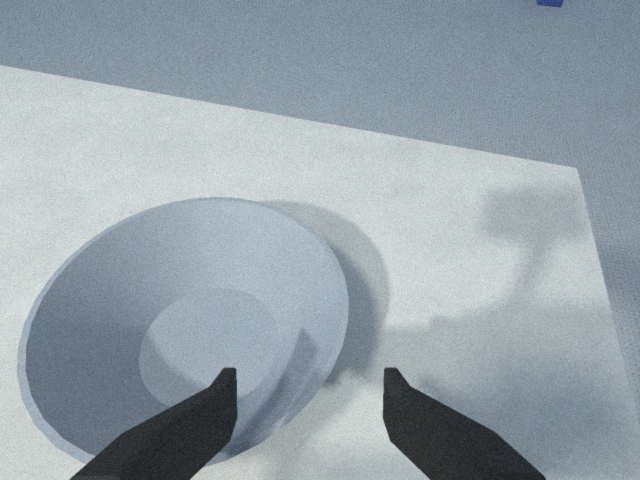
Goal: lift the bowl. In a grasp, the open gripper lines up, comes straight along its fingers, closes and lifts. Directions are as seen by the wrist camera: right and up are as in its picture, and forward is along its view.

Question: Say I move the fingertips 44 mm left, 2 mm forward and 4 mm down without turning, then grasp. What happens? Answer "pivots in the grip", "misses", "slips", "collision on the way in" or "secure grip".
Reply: collision on the way in

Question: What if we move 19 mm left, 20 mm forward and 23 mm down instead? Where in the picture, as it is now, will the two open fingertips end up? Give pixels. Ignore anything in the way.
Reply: [204, 425] and [335, 425]

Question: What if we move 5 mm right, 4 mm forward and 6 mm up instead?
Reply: [249, 378] and [392, 377]
